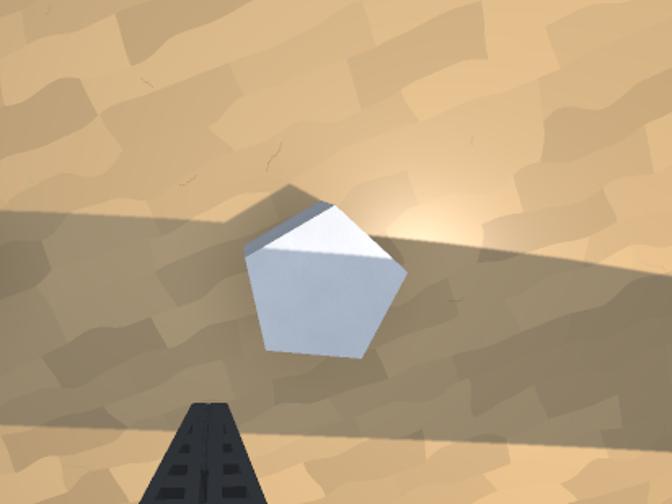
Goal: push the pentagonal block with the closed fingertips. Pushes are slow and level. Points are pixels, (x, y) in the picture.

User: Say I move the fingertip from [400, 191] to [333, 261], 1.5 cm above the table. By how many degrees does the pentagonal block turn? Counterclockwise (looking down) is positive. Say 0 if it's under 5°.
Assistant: 0
